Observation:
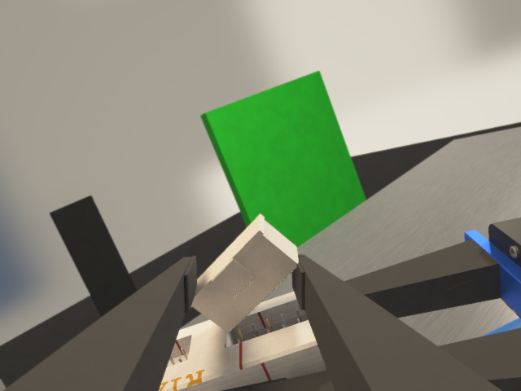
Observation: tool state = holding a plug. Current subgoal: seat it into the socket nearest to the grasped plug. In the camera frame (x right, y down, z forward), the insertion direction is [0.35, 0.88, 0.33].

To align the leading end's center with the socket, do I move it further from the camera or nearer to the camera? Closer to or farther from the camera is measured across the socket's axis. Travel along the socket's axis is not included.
nearer
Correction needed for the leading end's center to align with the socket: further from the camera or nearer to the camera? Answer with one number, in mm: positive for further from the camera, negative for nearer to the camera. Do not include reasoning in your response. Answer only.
-4.5
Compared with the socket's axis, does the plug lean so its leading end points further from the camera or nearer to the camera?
nearer
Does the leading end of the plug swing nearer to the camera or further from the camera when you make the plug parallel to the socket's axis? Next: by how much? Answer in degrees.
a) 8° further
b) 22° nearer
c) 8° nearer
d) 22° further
a
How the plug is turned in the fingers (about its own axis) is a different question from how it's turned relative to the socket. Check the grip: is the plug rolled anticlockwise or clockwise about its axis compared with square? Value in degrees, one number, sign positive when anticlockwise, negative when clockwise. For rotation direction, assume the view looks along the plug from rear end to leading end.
-5
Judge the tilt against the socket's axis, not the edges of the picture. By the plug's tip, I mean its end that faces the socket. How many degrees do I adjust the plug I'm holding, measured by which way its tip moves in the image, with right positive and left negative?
-27°
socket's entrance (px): [273, 318]
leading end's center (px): [263, 290]
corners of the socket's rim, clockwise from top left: [226, 323], [319, 291], [326, 314], [224, 347]
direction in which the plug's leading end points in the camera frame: [0.75, 0.63, 0.20]
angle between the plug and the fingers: 84°
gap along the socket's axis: 10.5 mm
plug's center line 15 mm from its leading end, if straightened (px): [249, 257]
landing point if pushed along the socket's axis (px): [272, 311]
